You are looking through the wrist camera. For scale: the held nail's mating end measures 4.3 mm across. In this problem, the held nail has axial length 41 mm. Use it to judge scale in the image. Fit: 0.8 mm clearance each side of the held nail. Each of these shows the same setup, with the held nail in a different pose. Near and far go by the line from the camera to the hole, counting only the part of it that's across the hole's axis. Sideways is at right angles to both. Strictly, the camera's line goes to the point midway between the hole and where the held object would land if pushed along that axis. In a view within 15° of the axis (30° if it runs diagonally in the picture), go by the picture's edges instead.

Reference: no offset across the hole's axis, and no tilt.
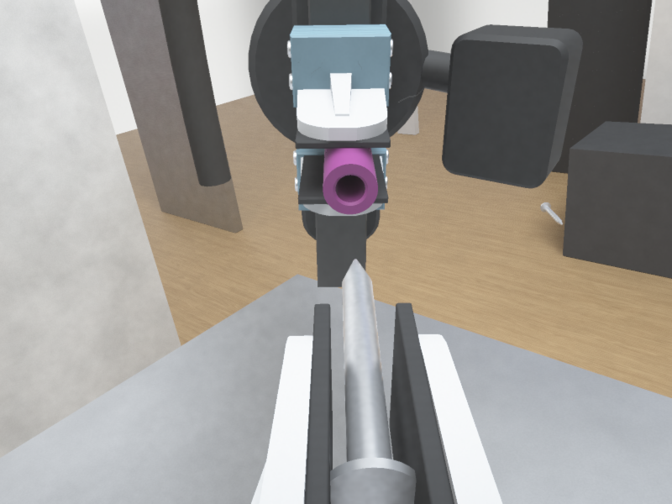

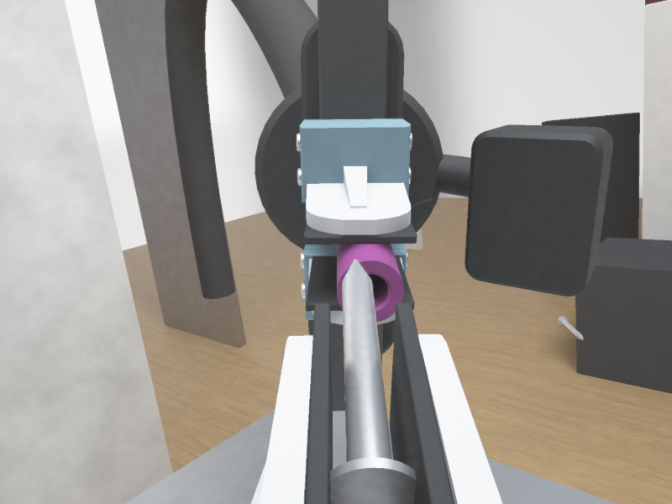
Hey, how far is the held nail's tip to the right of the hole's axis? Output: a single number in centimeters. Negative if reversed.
-0.2
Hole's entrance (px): (370, 292)
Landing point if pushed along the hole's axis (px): (355, 256)

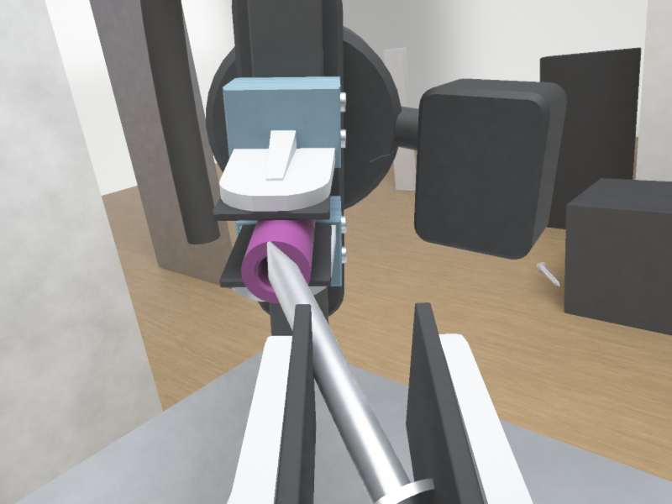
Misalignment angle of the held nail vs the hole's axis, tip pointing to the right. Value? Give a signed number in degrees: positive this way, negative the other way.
-27
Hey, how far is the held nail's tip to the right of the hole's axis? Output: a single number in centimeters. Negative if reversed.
-0.2
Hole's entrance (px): (276, 273)
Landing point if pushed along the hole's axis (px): (271, 233)

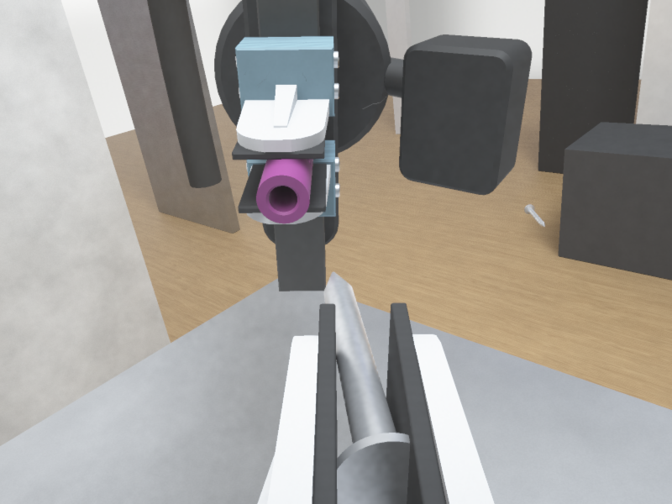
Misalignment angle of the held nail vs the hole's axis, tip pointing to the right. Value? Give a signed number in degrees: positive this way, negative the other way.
-6
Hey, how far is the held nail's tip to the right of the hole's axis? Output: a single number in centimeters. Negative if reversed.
1.0
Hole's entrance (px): (282, 200)
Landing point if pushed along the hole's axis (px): (333, 195)

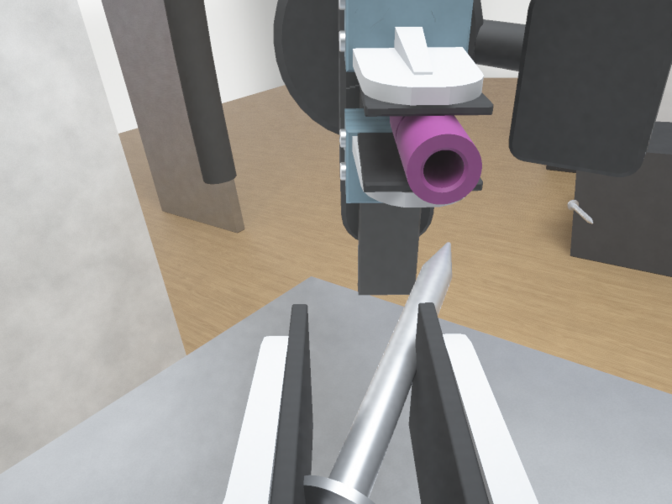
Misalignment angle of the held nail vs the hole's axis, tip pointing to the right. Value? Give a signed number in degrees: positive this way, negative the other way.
27
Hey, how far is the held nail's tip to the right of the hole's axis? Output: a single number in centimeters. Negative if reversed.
-0.3
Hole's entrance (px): (444, 170)
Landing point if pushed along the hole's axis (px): (442, 227)

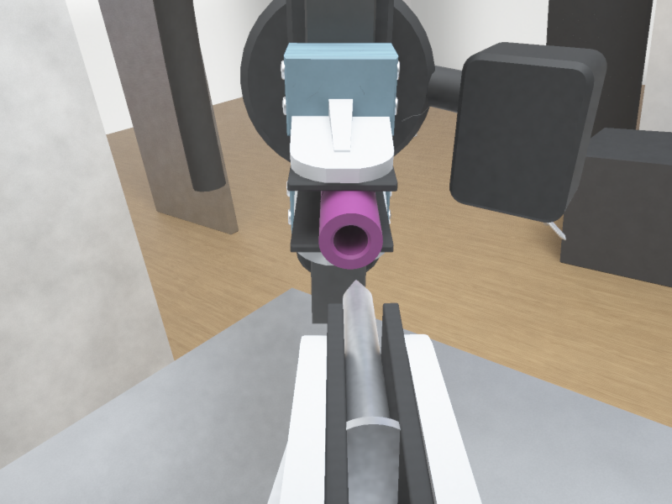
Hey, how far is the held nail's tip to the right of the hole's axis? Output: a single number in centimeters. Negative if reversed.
0.0
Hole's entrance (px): (350, 242)
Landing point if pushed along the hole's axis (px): (354, 253)

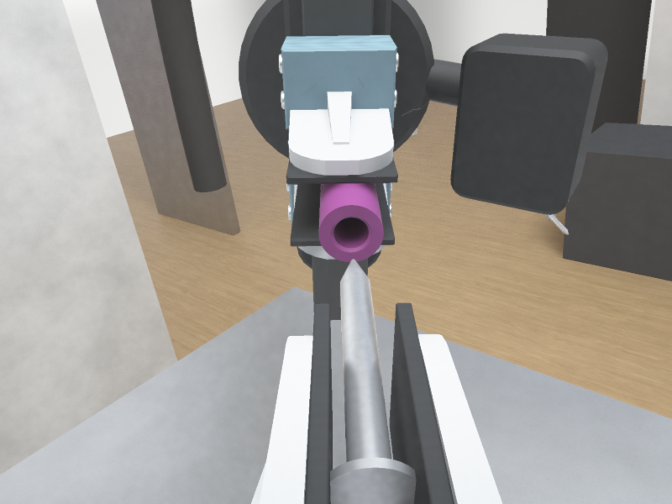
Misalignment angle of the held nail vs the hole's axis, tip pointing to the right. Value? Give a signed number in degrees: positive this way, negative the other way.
0
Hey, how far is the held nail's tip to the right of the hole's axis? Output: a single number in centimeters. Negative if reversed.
0.0
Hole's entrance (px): (351, 234)
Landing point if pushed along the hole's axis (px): (351, 234)
